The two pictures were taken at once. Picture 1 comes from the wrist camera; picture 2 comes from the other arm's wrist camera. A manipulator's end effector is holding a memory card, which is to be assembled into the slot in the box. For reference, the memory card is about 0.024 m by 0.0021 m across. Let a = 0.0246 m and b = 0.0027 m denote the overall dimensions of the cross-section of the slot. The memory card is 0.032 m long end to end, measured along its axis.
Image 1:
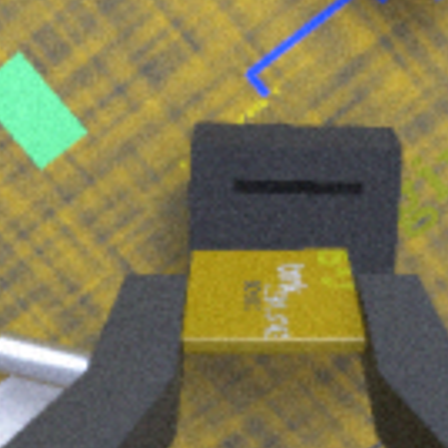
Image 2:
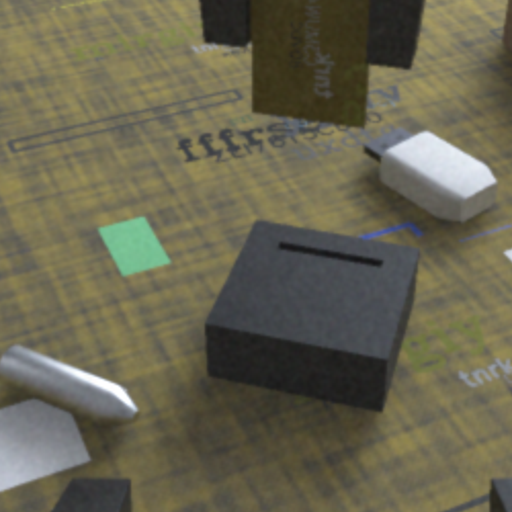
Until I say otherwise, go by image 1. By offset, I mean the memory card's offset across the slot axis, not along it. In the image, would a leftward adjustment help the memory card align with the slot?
No
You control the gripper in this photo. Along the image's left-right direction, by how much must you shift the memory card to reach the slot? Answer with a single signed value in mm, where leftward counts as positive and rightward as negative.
-5.7 mm
